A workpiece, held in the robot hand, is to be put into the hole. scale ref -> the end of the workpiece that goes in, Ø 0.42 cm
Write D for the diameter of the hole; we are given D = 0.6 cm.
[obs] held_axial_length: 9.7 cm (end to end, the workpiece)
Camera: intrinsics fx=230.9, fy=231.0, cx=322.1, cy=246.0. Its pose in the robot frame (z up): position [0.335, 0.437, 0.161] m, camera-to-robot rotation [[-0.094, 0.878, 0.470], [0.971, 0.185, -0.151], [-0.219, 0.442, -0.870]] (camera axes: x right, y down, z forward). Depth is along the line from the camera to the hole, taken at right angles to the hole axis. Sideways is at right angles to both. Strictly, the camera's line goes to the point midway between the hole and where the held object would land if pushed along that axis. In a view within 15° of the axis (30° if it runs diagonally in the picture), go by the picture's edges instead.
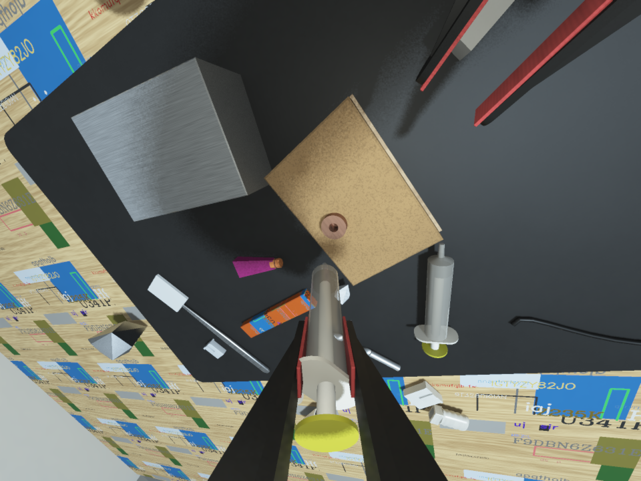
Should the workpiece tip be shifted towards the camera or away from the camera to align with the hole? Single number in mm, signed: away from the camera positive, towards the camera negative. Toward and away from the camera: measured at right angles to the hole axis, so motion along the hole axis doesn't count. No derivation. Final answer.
-26
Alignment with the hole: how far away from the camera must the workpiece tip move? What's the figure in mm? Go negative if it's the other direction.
-26
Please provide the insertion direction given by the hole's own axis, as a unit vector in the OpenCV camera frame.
[0.22, -0.44, 0.87]
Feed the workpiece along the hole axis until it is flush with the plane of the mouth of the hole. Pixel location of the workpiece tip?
(325, 262)
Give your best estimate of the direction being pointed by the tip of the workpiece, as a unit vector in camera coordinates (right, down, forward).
[0.00, -0.47, 0.89]
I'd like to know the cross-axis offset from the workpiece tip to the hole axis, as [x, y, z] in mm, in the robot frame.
[-26.5, 2.3, 0.0]
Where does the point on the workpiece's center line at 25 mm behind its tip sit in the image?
(325, 288)
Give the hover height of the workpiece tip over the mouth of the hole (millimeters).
3
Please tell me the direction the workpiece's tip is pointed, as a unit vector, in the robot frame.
[0.01, -0.22, -0.98]
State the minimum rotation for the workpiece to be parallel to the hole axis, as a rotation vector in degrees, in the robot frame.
[13, 0, 0]
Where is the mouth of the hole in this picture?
(333, 227)
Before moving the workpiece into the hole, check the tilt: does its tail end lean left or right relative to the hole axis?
right
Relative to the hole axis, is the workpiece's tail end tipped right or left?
right
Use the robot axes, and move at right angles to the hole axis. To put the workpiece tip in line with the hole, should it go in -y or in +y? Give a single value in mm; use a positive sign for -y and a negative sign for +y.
-2
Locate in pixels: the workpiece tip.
(324, 264)
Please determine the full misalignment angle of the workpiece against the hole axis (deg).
13
